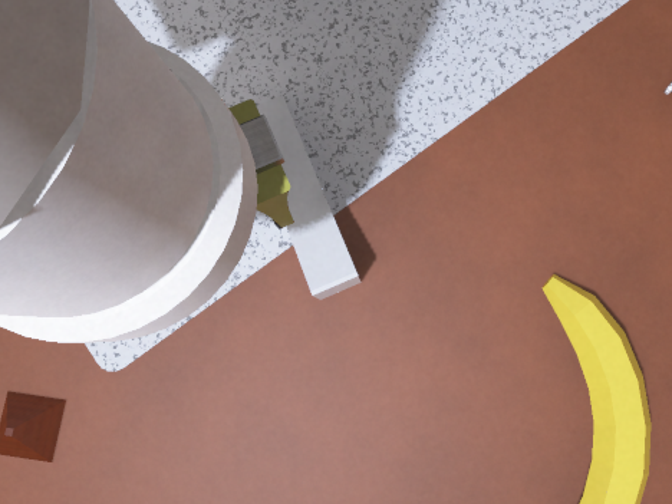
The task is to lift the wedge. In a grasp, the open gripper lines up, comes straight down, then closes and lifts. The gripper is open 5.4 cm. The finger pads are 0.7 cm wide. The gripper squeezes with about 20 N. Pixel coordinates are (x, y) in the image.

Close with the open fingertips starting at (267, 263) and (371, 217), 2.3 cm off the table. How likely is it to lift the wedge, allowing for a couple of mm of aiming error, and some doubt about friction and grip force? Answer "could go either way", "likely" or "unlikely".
likely
